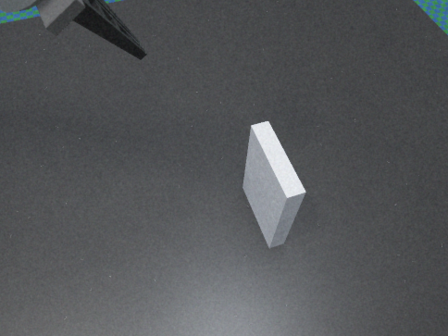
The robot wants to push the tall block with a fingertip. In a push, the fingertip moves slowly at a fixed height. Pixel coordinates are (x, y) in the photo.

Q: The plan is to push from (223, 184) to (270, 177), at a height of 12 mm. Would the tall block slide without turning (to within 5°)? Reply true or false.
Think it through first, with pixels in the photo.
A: In the photo, it goes mostly right.
The center of mass is at (268, 189). Projected to the push's height, it's at (263, 208).
The push's line passes above the center of mass.
Pushing right, above the center of mass, turns it clockwise.
Answer: false
